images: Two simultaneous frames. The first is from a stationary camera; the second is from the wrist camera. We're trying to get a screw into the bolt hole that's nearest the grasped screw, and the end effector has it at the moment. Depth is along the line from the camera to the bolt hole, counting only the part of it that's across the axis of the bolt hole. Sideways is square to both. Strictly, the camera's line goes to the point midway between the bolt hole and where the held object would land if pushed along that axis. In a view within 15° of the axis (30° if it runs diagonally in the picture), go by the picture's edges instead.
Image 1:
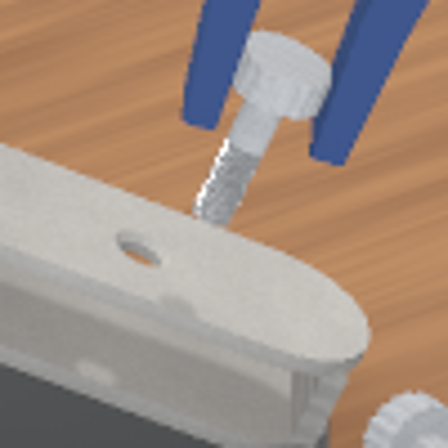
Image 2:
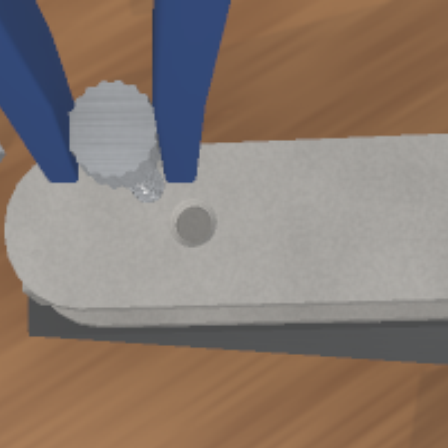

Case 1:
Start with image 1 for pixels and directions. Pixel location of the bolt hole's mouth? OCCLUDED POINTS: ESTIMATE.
(142, 248)
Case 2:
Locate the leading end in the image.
(210, 216)
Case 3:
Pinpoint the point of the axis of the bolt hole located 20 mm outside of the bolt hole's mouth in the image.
(208, 114)
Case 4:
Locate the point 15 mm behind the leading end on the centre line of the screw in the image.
(260, 114)
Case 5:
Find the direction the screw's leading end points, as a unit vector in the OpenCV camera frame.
[-0.43, 0.80, 0.41]
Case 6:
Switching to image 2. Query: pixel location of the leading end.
(148, 186)
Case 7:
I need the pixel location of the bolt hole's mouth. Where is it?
(192, 222)
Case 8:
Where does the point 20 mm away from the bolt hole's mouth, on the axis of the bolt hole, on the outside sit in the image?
(169, 178)
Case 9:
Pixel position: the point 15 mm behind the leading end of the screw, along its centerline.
(125, 151)
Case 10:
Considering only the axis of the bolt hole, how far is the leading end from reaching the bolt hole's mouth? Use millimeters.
8.9 mm
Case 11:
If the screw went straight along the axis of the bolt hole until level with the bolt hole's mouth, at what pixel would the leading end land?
(160, 205)
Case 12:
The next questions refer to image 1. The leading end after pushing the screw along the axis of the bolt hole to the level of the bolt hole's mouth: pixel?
(181, 274)
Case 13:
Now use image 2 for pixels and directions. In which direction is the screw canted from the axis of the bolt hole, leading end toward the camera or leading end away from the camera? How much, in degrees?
1° away
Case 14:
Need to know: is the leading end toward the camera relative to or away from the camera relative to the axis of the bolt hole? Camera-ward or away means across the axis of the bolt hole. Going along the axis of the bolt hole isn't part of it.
Away
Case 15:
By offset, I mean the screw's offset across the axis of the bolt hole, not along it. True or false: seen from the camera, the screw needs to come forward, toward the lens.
True
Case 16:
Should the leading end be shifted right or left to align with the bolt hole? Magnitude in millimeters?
3.1 mm right
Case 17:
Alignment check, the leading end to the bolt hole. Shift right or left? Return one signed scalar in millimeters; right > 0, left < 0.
3.1
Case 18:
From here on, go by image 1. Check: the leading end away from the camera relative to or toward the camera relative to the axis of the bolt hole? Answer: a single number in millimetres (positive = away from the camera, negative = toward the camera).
-1.7
